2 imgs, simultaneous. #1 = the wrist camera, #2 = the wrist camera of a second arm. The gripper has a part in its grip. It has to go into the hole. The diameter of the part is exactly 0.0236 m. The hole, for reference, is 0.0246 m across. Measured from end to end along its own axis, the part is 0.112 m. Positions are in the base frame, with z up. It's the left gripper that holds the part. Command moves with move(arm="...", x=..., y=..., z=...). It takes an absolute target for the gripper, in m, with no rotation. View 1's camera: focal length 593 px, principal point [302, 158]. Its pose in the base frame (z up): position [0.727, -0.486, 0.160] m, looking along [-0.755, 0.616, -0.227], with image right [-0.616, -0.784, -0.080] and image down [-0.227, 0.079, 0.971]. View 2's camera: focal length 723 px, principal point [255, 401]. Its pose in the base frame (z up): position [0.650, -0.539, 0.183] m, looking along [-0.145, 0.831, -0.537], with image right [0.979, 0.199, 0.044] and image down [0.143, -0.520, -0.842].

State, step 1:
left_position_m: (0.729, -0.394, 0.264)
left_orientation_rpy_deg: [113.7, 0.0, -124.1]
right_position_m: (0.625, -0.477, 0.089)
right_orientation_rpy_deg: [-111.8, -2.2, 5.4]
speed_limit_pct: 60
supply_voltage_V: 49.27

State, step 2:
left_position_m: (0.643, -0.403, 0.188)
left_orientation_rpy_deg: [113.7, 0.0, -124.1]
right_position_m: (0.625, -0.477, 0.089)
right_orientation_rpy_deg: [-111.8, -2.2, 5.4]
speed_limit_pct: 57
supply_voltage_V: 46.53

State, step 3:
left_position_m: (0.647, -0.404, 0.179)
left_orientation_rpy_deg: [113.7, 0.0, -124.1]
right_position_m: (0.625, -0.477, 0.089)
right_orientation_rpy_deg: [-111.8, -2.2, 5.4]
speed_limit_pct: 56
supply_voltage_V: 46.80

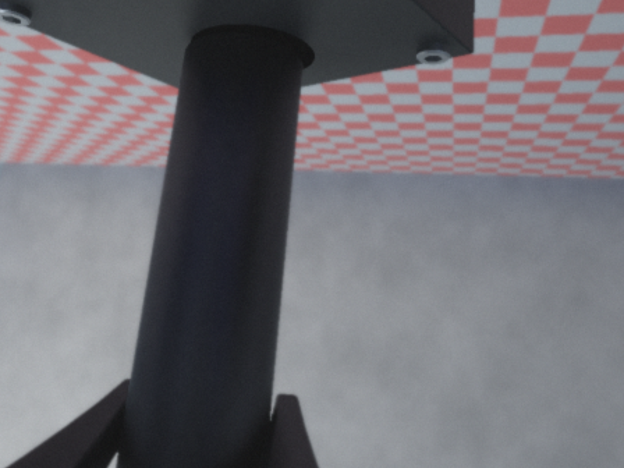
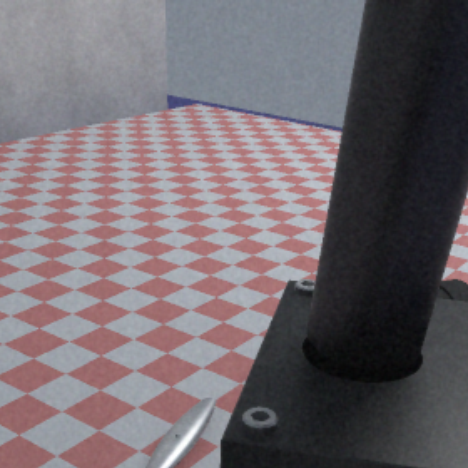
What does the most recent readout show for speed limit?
56%

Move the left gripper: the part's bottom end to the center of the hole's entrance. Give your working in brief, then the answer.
Now at (0.647, -0.404, 0.179)
Move by (0.000, -0.002, -0.002)
x: 0.647 + 0.000 = 0.647
y: -0.404 - 0.002 = -0.406
z: 0.179 - 0.002 = 0.177
Final answer: move(arm="left", x=0.647, y=-0.406, z=0.177)

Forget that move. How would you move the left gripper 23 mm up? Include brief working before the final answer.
Now at (0.647, -0.404, 0.179)
Move by (0.000, 0.000, 0.023)
x: 0.647 + 0.000 = 0.647
y: -0.404 + 0.000 = -0.404
z: 0.179 + 0.023 = 0.202
Final answer: move(arm="left", x=0.647, y=-0.404, z=0.202)

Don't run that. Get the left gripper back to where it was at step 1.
move(arm="left", x=0.729, y=-0.394, z=0.264)
